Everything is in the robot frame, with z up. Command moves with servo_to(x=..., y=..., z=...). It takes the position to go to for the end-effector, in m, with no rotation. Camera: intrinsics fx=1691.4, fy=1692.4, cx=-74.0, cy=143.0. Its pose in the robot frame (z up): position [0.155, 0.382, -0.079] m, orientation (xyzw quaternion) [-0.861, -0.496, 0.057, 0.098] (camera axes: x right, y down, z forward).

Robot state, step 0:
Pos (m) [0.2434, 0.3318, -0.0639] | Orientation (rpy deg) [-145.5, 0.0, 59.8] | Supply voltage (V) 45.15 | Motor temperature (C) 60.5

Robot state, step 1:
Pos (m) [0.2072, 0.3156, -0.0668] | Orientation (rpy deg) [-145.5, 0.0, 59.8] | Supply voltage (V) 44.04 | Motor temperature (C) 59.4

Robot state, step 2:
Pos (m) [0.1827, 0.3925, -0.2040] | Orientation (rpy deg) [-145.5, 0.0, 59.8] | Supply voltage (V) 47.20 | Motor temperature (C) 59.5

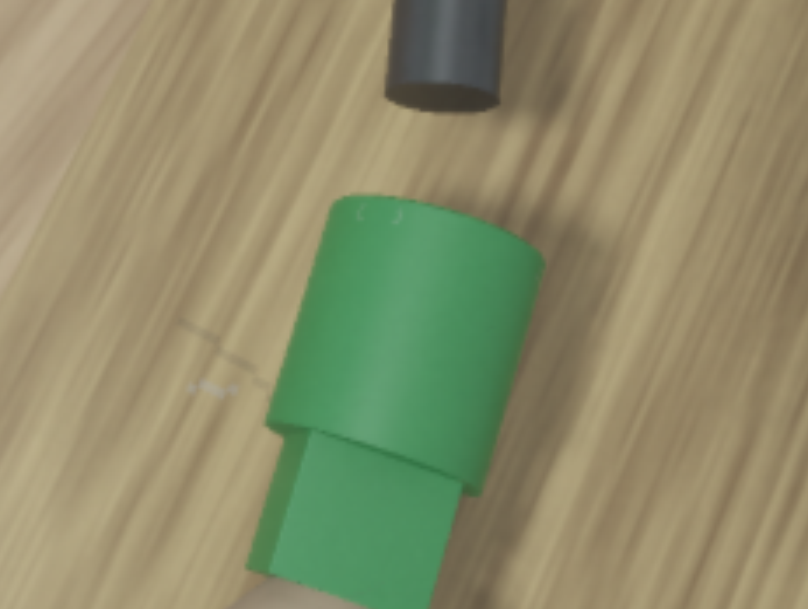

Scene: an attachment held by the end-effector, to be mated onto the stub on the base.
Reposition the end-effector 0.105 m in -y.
servo_to(x=0.1827, y=0.2875, z=-0.2040)

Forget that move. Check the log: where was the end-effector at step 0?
[0.2434, 0.3318, -0.0639]
